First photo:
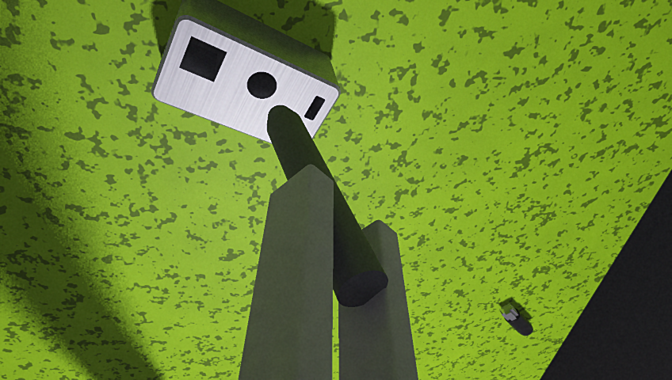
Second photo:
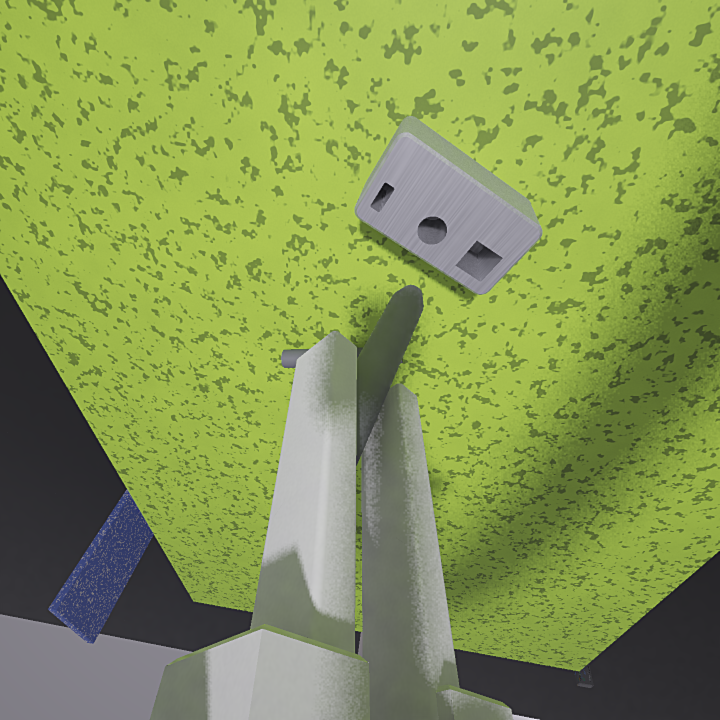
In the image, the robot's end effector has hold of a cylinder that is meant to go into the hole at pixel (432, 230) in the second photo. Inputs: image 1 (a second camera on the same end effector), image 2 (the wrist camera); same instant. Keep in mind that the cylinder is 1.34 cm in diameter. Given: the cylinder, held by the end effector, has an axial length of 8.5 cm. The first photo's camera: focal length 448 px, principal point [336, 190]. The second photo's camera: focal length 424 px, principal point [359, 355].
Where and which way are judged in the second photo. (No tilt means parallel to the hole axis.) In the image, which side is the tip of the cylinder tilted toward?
Right
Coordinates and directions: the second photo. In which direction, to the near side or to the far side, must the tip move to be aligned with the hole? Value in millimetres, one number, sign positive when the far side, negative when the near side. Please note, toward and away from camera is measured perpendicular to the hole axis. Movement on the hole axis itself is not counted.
-9.1
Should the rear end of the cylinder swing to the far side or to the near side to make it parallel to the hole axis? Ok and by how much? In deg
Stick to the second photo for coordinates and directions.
Far side, 1°
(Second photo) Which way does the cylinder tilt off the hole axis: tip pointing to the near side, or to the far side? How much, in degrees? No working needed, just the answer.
Far side, 1°
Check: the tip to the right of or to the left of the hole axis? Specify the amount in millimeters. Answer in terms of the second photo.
Left, 6.3 mm
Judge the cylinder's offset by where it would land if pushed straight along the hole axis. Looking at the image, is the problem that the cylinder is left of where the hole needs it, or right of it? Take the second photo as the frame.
It's left of it.
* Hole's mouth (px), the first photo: [262, 85]
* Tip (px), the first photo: [279, 115]
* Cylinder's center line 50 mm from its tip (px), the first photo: [319, 199]
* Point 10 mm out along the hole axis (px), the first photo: [262, 95]
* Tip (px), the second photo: [411, 294]
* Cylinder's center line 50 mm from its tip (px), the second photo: [374, 370]
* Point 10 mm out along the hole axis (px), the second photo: [431, 239]
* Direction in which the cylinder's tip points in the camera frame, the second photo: [0.33, -0.59, 0.74]
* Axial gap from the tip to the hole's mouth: 43.1 mm
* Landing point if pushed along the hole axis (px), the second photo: [417, 248]
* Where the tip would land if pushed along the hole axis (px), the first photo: [273, 65]
